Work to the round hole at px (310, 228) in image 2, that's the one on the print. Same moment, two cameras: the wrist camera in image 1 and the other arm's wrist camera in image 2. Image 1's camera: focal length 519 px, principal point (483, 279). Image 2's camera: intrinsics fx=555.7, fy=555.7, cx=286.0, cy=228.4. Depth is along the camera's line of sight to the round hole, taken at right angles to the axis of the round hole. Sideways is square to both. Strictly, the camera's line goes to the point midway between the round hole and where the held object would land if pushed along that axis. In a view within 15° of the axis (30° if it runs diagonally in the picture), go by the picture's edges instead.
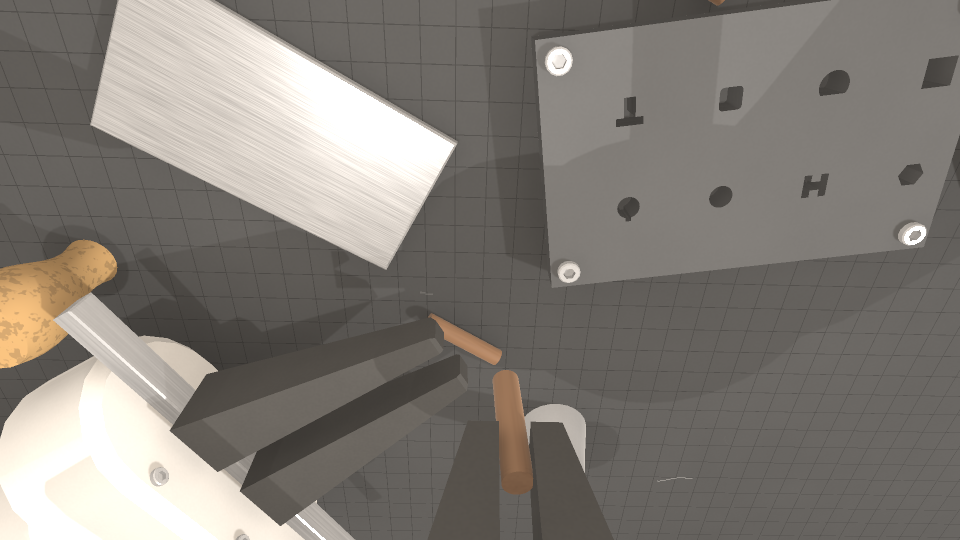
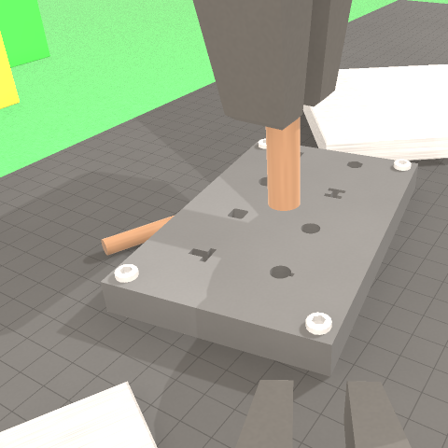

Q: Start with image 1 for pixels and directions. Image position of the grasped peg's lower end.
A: (505, 380)
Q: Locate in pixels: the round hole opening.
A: (720, 196)
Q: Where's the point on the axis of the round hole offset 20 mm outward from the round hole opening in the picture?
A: (752, 223)
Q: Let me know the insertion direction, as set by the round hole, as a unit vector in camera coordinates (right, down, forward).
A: [-0.01, -0.48, 0.87]
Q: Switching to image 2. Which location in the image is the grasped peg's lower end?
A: (284, 203)
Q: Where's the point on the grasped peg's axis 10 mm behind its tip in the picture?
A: (283, 153)
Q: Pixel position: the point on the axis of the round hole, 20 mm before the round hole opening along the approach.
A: (311, 175)
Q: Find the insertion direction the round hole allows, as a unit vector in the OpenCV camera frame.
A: [0.01, 0.85, 0.53]
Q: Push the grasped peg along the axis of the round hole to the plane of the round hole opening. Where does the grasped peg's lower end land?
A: (287, 385)
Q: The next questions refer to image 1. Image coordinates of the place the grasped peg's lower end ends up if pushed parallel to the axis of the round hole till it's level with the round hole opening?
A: (498, 278)
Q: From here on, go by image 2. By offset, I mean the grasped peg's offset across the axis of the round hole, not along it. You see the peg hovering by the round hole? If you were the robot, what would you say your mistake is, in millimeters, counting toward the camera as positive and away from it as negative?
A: +69 mm
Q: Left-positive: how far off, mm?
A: 6 mm
